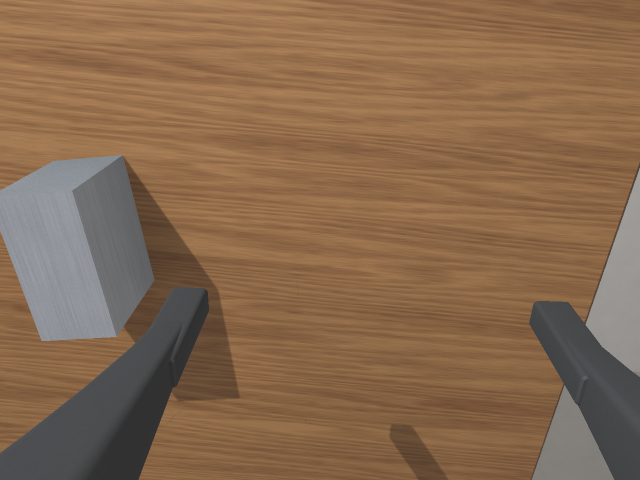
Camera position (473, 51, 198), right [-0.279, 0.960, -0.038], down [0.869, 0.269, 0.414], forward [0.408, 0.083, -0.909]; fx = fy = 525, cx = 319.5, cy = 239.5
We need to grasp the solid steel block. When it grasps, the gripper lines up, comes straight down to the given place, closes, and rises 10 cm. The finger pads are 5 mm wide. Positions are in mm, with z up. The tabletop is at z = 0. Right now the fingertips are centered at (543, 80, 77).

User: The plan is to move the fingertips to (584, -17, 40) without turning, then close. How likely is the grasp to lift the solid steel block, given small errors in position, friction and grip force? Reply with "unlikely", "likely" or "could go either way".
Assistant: could go either way
